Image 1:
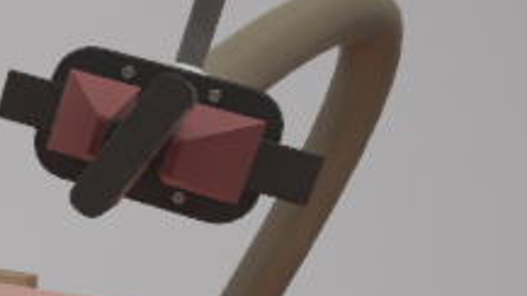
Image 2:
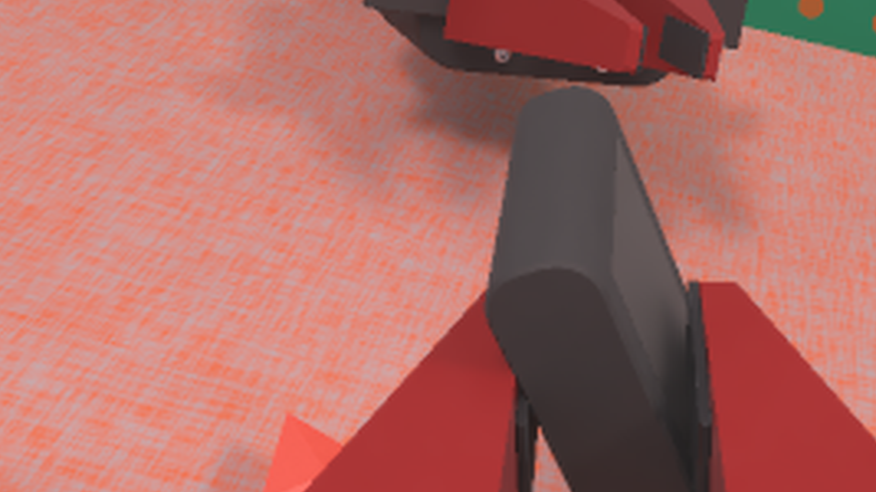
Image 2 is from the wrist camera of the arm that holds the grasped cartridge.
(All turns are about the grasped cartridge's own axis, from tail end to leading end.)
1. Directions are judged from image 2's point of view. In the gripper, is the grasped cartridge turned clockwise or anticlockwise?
Anticlockwise
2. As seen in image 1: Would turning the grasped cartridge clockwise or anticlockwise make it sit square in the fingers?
Anticlockwise
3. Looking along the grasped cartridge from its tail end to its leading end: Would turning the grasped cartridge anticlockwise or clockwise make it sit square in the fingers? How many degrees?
Clockwise, 20 degrees
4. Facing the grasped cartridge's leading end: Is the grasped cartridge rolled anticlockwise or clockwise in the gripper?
Clockwise
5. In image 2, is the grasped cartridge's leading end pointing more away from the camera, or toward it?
Away
